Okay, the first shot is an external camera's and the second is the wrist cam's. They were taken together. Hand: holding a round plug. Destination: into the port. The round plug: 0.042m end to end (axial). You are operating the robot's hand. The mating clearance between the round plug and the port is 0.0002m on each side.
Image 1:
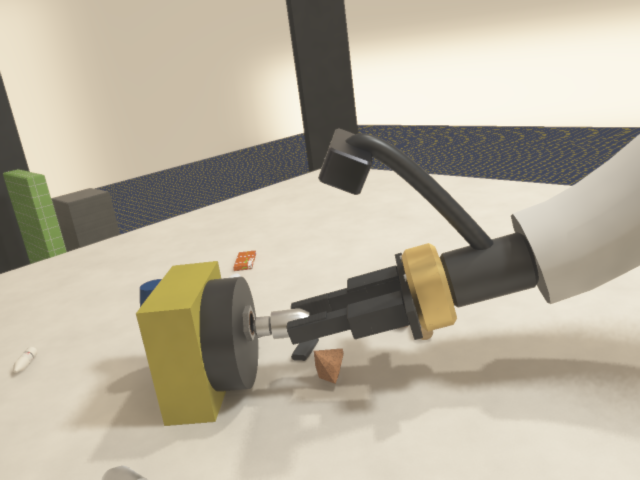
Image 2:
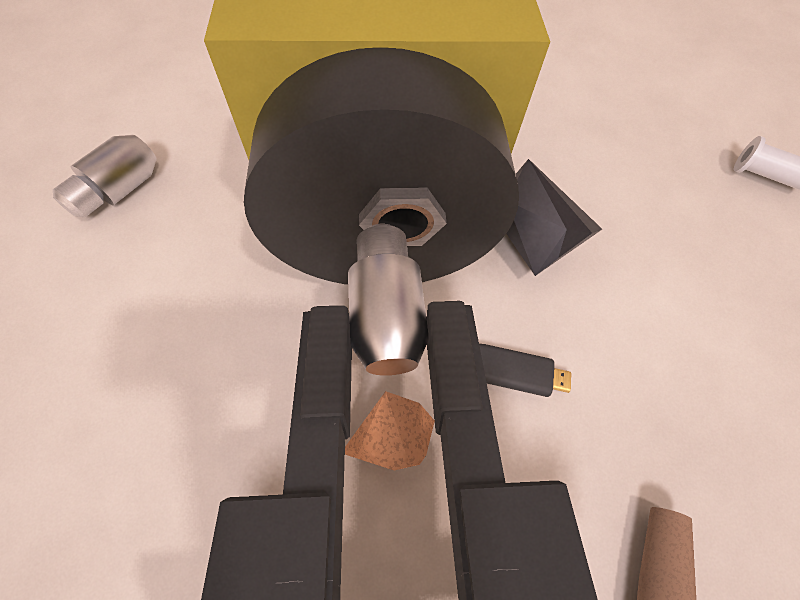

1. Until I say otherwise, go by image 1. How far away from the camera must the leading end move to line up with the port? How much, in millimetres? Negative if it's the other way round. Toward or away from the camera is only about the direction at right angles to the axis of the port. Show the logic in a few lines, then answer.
Image 1: leading end at [254, 327], port at [251, 323]
Image 2: leading end at [380, 234], port at [403, 224]
Let g be the gap along the axis, d the offset away from image 1's camera, and s the offset downward in image 1
s ≈ 3.4 mm
In image 1 it looks 1.8 mm out along the axis: 0.98 g + 0.21 d = 1.8
In image 2 it looks -6.9 mm across the axis (right is positive): 0.86 d - 0.52 s = -6.9
Solving: g = 3.1 mm, d = -6.0 mm
=> 6.0
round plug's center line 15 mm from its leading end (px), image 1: [274, 325]
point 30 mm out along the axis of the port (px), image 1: [290, 319]
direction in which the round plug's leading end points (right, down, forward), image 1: [-0.99, 0.12, 0.05]
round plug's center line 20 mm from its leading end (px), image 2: [385, 292]
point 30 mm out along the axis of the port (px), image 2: [408, 312]
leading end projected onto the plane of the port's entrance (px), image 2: [380, 225]
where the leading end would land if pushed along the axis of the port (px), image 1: [250, 327]
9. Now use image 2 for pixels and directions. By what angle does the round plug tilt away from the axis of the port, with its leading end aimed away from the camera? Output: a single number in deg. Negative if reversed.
0
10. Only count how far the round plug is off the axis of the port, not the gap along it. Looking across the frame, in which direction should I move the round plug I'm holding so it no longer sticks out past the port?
To the right.
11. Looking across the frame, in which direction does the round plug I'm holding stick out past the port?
To the left.
